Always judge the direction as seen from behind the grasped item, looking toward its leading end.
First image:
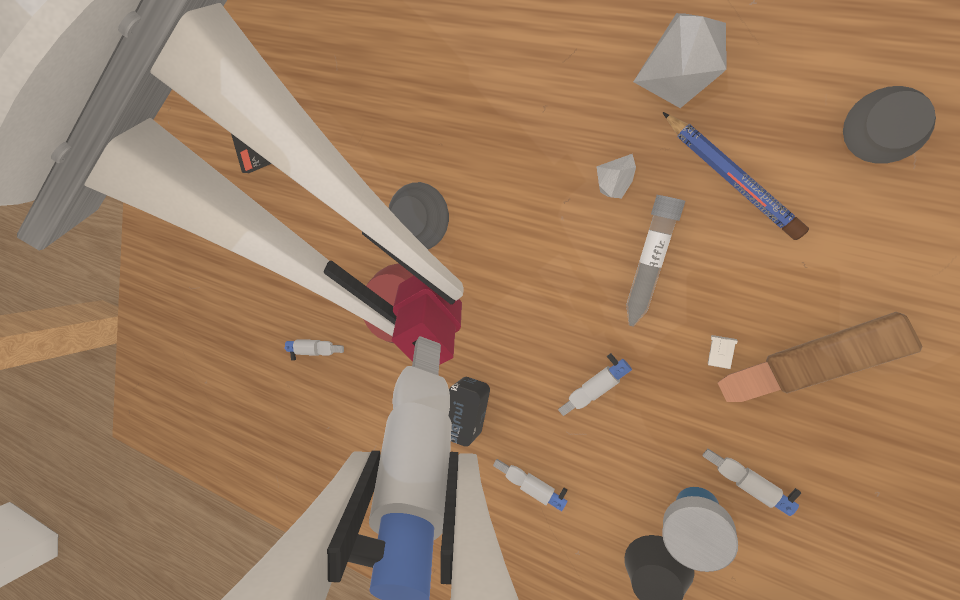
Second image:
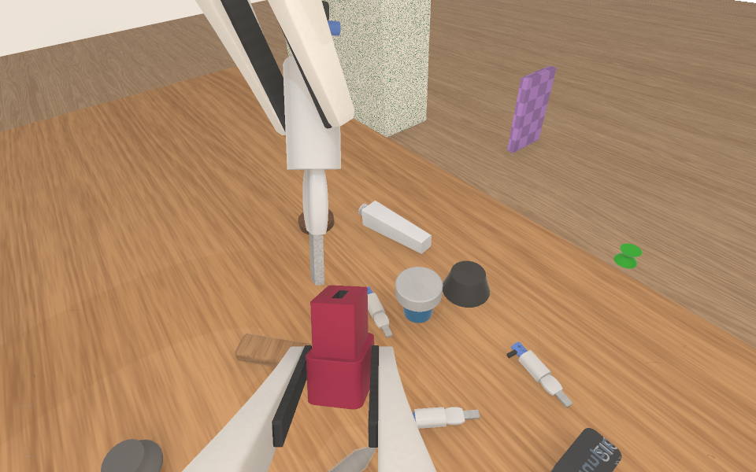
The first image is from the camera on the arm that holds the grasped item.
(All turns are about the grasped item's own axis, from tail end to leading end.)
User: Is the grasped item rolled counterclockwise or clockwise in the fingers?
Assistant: Clockwise
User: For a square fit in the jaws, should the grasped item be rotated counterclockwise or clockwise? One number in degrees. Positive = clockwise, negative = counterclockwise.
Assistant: -25
